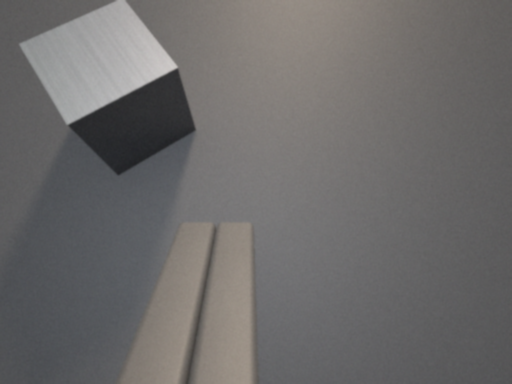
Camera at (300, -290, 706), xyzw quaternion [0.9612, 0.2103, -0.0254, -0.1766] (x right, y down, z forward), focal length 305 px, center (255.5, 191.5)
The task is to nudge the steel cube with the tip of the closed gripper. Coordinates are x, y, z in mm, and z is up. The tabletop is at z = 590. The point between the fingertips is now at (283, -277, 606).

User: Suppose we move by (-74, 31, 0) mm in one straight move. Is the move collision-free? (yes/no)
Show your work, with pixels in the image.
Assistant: Path of the gripper's tip: (217, 244) to (85, 94)
Height above the table: 16 mm to 16 mm
After 40 mm, a finger hits the steel cube at (107, 140).
Answer: no
